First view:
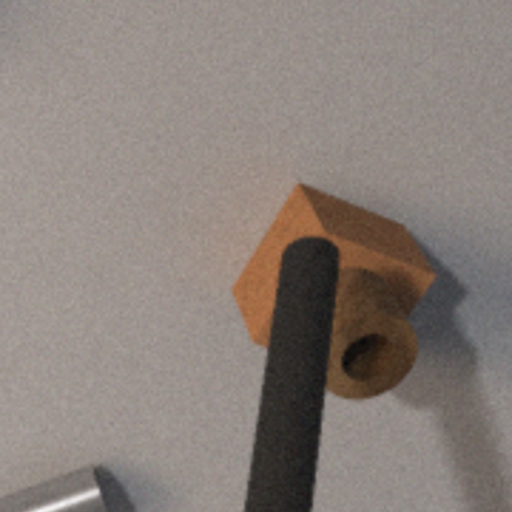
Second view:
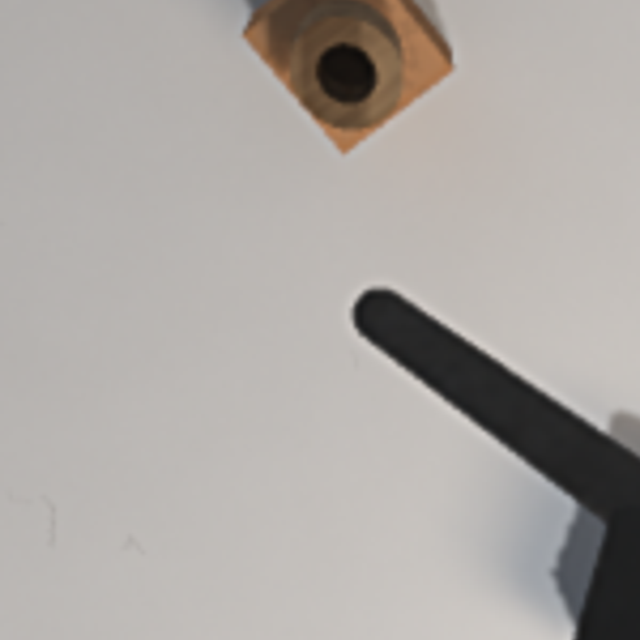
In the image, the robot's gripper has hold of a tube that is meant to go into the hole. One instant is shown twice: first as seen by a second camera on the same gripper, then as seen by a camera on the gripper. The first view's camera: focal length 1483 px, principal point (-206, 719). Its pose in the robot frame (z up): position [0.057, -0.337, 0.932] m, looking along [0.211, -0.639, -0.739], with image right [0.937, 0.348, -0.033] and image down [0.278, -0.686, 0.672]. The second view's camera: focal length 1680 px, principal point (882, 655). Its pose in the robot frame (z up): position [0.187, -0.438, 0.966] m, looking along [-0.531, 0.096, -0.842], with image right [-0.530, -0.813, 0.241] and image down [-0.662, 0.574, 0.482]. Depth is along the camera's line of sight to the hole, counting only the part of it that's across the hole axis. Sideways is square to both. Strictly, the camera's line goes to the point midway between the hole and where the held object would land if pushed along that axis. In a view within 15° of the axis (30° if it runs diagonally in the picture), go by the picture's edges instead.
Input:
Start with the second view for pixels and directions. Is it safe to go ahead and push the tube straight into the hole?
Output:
No. Tilt the tube's tail end 19° left and 2° toward the bottom of the picture, pivoting on its leading end. Shift the tube 26 mm toward the top of the picture. Then push it straight in.

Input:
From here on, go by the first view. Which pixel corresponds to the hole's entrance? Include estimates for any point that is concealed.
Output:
(367, 357)

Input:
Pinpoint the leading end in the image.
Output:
(310, 259)

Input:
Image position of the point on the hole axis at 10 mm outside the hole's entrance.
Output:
(386, 394)

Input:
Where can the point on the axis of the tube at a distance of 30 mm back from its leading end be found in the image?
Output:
(288, 428)

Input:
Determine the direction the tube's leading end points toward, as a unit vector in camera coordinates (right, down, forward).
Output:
[0.27, -0.80, 0.54]

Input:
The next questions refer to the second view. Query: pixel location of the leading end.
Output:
(380, 315)

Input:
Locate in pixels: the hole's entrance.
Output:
(346, 74)

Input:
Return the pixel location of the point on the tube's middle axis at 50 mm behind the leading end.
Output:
(540, 430)

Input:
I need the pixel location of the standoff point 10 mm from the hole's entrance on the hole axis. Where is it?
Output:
(344, 90)

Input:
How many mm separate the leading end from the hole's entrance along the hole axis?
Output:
14 mm

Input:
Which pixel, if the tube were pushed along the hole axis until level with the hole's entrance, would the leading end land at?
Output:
(381, 281)

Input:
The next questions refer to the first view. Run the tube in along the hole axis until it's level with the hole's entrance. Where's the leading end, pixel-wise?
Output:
(286, 212)

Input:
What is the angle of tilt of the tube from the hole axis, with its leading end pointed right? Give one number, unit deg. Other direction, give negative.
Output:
19

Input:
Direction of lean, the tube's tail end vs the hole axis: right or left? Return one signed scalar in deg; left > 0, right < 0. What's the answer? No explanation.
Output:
19
